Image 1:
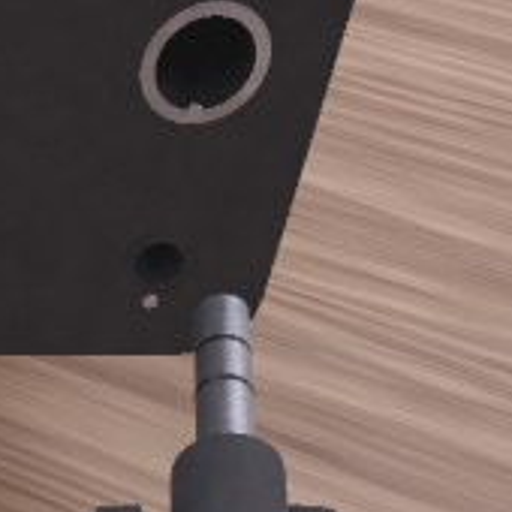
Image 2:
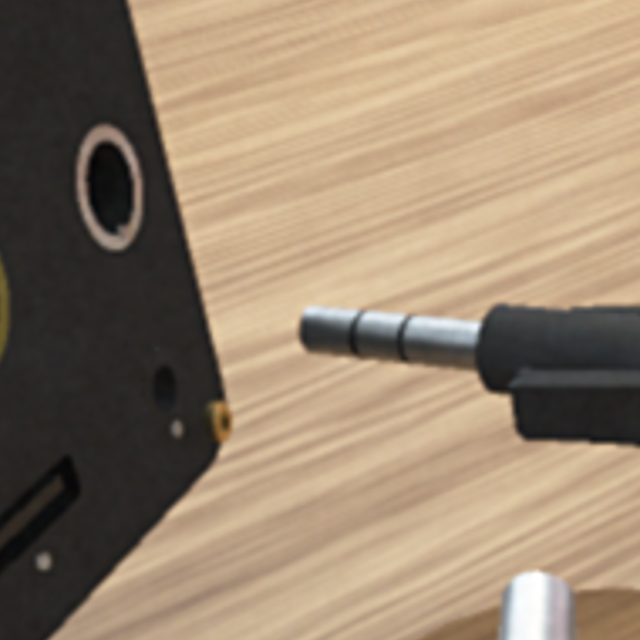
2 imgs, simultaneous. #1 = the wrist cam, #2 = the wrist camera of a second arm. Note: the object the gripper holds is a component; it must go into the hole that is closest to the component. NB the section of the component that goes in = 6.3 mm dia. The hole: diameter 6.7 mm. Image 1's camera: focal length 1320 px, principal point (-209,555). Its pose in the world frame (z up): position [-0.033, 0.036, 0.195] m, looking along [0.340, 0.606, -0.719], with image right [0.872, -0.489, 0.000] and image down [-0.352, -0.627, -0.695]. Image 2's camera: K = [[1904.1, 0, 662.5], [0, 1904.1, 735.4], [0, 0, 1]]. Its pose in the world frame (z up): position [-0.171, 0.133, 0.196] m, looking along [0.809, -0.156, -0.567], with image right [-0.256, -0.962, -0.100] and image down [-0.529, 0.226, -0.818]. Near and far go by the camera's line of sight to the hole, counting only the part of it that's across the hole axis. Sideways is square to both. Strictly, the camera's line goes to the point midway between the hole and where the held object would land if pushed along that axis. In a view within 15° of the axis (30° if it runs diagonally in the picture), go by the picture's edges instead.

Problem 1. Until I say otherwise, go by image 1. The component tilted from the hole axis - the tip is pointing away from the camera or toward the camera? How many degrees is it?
Away, 6°
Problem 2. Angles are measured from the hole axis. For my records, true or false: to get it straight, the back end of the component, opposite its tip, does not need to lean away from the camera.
False
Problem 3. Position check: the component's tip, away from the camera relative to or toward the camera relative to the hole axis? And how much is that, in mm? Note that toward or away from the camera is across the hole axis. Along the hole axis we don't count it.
Toward, 6.8 mm
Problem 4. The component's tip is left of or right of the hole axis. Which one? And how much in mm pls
Right, 5.2 mm
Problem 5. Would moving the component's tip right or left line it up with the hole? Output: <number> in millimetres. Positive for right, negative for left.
-5.2
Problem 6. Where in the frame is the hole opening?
(158,263)
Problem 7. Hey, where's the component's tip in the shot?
(220,311)
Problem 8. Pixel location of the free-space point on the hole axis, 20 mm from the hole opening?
(188,352)
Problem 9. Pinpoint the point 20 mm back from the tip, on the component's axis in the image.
(224,415)
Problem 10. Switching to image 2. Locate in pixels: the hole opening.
(164,389)
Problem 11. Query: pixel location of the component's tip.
(307,329)
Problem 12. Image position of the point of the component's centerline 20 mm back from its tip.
(432,342)
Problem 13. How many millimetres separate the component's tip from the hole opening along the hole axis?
23.0 mm
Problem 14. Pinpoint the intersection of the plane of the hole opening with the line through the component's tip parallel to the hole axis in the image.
(154,328)
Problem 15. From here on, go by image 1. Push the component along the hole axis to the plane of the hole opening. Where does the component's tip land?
(181,209)
